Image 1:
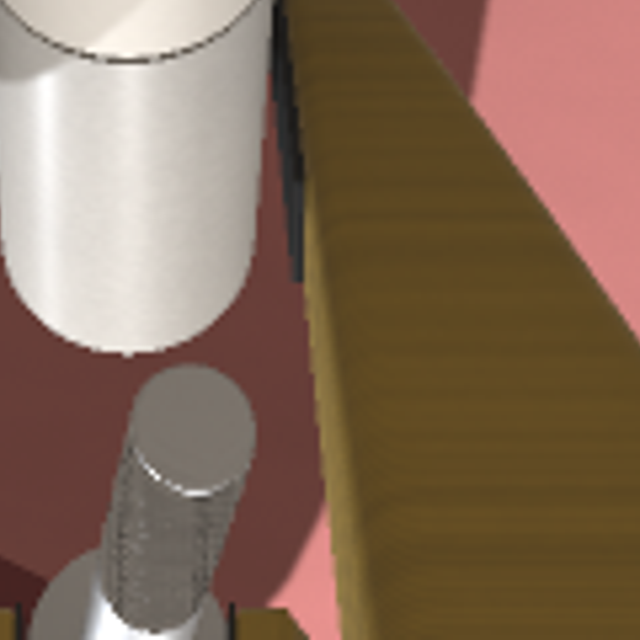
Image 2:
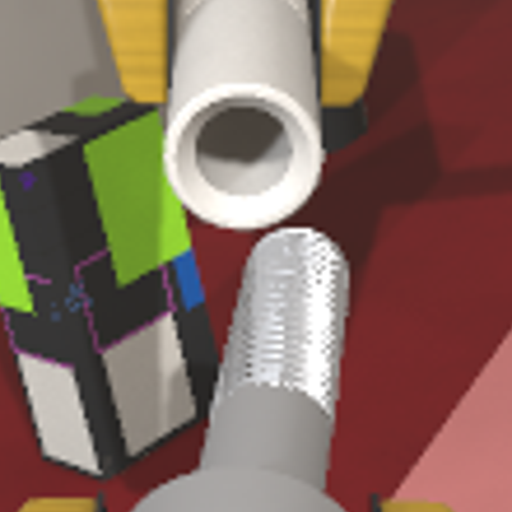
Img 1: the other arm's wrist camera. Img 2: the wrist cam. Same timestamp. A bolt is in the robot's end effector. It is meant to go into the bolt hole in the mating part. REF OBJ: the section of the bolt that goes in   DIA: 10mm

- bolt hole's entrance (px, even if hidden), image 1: (128, 229)
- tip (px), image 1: (194, 425)
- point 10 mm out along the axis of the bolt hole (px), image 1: (128, 297)
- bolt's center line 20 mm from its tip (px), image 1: (165, 528)
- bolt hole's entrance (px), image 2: (243, 158)
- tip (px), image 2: (297, 272)
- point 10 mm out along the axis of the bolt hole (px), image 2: (243, 196)
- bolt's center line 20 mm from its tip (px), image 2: (279, 378)
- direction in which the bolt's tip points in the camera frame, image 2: [0.10, -0.33, 0.94]
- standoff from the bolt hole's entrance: 29.2 mm
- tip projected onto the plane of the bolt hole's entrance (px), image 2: (290, 152)
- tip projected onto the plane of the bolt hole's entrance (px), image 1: (203, 239)
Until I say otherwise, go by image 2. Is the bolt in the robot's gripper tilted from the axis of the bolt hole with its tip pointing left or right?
right
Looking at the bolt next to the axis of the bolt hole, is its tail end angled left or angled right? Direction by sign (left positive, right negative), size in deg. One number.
6
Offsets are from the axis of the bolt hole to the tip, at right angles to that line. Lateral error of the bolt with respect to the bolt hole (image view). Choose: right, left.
Right
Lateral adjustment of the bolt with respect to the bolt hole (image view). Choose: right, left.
Left
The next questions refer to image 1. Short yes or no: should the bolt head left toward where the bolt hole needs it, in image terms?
Yes
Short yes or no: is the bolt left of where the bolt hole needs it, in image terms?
No
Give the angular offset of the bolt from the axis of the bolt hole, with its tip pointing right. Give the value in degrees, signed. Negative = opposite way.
6
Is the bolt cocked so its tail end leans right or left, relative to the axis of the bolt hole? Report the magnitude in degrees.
6° left
